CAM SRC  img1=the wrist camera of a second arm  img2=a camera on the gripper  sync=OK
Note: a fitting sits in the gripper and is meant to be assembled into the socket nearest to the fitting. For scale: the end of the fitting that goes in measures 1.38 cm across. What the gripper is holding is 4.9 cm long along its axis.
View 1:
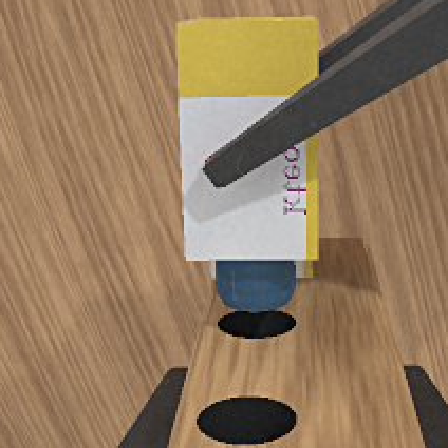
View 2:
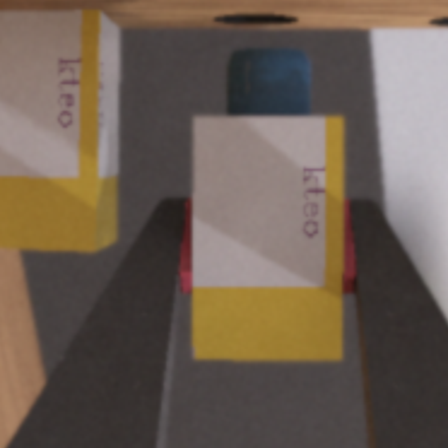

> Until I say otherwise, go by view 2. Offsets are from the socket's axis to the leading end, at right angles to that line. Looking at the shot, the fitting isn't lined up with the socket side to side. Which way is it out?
Right
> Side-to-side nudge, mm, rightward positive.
-2 mm
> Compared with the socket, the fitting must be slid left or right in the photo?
Left
